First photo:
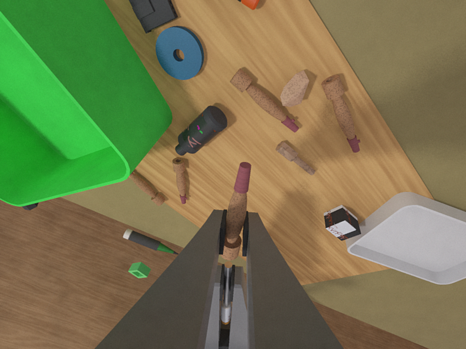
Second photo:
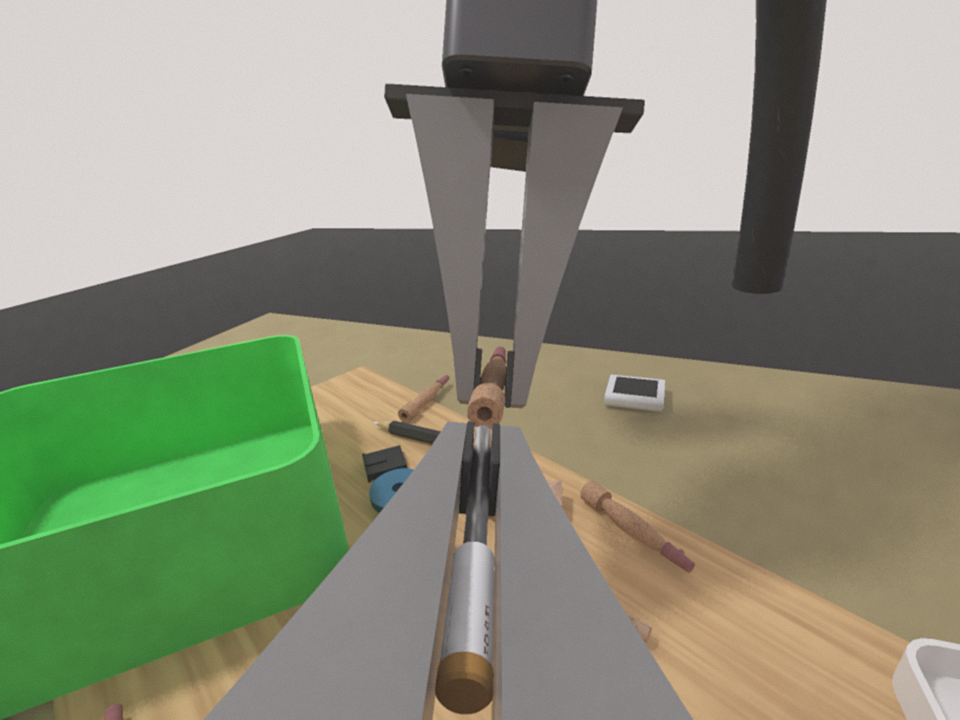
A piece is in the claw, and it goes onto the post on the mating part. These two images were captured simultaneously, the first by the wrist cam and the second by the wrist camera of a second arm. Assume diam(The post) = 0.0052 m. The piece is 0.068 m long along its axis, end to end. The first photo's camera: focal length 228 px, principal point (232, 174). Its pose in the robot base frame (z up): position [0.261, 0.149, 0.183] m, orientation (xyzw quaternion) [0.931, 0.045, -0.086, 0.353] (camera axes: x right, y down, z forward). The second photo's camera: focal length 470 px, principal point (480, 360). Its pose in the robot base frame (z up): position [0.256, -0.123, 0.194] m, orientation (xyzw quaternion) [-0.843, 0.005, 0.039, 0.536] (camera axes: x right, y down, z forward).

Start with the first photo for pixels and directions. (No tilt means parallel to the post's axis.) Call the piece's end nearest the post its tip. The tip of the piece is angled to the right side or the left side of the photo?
It is angled to the left side.

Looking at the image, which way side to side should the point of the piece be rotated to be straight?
Right

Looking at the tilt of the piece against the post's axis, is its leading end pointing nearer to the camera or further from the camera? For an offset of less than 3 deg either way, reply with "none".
none
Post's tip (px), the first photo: (228, 264)
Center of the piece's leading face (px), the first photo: (229, 251)
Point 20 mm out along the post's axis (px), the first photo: (229, 245)
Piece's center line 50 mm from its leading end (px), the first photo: (240, 193)
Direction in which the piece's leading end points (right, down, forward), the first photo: [-0.12, 0.80, 0.59]
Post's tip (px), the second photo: (483, 432)
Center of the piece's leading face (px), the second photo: (484, 413)
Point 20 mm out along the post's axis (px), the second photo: (484, 406)
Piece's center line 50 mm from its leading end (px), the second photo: (497, 364)
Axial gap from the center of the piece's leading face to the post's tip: 14 mm
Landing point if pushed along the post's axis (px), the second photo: (483, 432)
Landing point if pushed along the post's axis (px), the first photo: (228, 264)

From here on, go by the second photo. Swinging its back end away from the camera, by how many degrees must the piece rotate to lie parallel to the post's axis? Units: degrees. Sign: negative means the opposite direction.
1

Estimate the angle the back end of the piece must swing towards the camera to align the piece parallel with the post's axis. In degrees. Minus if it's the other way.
-1
